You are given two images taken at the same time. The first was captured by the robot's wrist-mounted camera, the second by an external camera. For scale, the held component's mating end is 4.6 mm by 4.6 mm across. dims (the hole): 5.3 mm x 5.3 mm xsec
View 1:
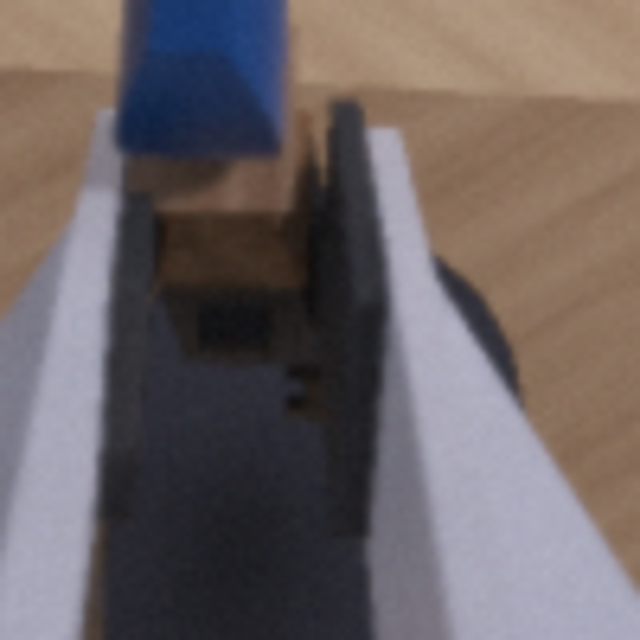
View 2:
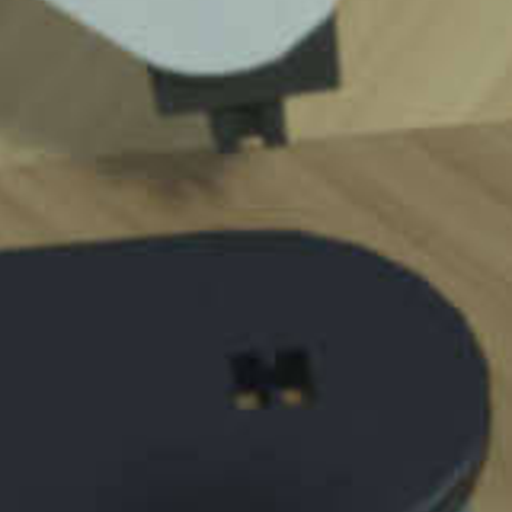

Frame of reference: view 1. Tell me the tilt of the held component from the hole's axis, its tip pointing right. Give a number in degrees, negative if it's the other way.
5

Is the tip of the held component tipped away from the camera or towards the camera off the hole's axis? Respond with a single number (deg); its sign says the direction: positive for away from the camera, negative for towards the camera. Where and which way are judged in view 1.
5

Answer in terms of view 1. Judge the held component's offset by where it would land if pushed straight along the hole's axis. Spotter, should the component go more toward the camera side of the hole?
No

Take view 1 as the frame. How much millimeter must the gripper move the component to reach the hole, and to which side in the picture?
4.6 mm to the right

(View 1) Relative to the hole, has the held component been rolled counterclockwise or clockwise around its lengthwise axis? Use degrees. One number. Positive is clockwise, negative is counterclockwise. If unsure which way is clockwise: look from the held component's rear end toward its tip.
0
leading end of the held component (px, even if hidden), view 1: [261, 308]
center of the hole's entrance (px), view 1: [318, 389]
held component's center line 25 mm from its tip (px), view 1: [230, 182]
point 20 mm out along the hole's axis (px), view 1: [326, 284]
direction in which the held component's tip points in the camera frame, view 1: [0.10, 0.47, 0.88]
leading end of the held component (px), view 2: [247, 132]
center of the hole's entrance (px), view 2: [272, 377]
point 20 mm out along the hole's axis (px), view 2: [277, 151]
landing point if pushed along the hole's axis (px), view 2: [245, 332]
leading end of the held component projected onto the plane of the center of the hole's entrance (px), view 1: [258, 400]
